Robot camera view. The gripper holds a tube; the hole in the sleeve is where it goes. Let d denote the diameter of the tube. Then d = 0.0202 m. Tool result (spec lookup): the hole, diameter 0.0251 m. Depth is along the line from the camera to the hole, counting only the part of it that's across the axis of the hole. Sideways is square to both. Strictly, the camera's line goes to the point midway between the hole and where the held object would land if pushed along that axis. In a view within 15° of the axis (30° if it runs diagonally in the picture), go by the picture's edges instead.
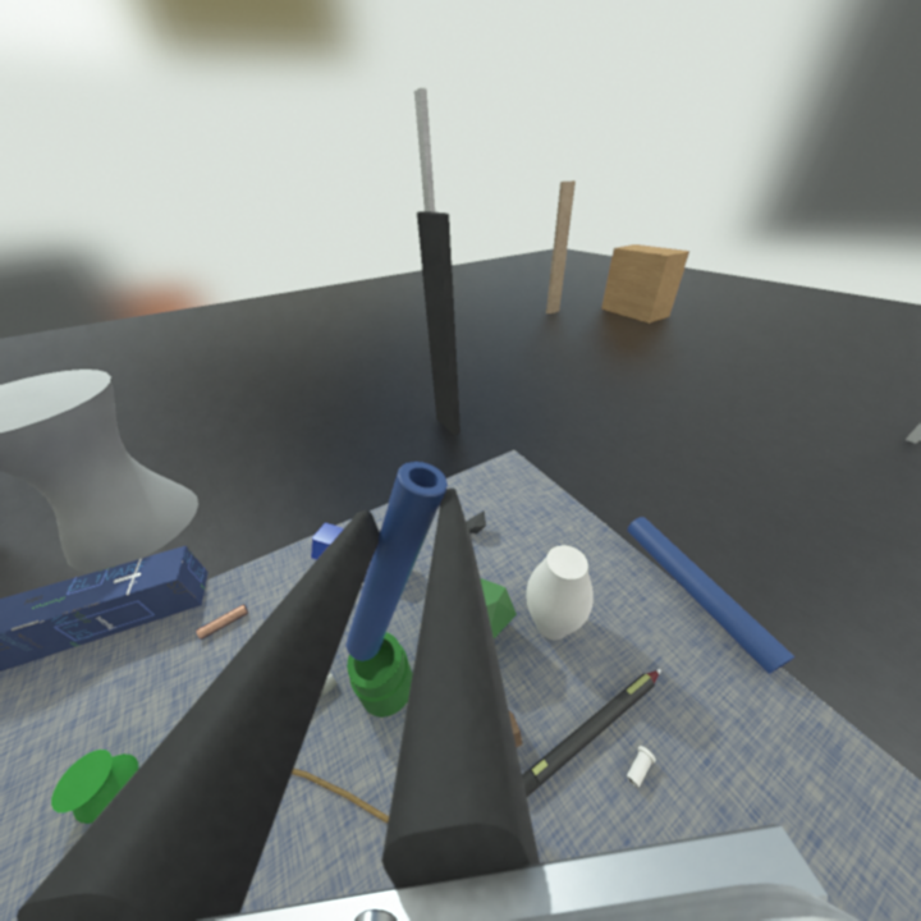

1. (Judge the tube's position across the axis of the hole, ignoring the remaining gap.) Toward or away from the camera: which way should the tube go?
Toward the camera

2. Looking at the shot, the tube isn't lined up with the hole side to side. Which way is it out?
Left

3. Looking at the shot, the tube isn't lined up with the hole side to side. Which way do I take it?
Right

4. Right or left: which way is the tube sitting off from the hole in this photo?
left

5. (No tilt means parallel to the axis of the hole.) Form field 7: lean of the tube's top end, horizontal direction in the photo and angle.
Right, 20°
